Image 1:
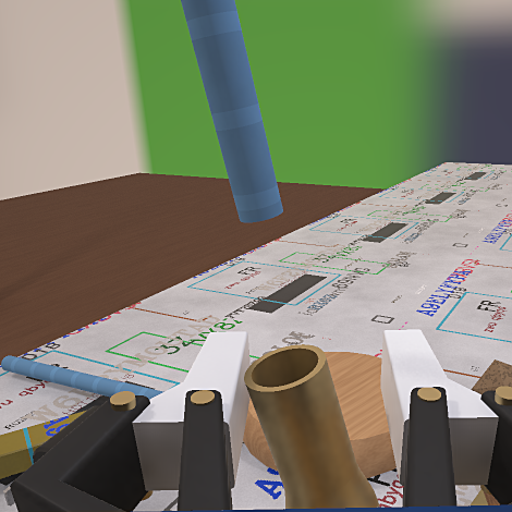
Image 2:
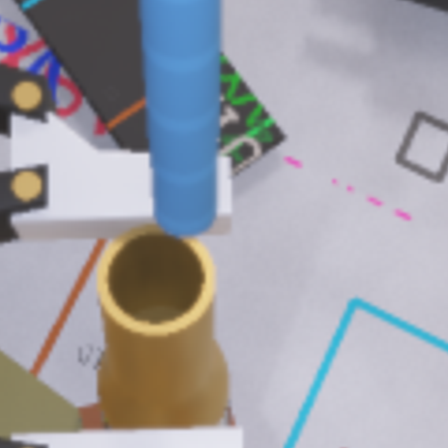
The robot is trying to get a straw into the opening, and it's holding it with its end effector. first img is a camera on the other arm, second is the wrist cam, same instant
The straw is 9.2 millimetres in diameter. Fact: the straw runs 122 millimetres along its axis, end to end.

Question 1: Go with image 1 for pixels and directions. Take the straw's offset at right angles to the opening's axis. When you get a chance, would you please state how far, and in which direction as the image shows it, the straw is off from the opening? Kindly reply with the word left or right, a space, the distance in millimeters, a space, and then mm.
right 5.2 mm

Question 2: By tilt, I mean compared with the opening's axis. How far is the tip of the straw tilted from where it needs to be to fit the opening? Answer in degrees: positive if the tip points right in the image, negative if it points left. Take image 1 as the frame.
-3°

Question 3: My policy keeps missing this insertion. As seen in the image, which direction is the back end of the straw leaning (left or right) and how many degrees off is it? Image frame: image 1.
Right, 3 degrees

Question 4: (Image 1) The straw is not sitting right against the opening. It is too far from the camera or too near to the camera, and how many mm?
Too far from the camera, by 4.2 mm.
